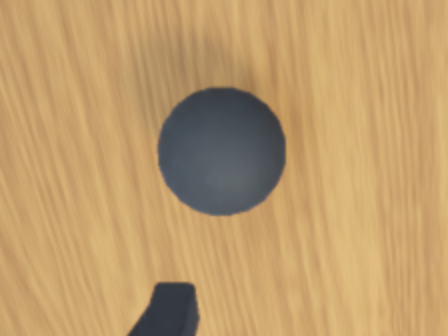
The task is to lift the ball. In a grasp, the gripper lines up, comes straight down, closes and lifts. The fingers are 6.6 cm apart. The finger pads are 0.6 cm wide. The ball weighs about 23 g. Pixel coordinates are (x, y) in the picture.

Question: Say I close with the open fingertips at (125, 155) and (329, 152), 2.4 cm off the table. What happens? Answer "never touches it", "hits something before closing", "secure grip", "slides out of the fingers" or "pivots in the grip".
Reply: secure grip
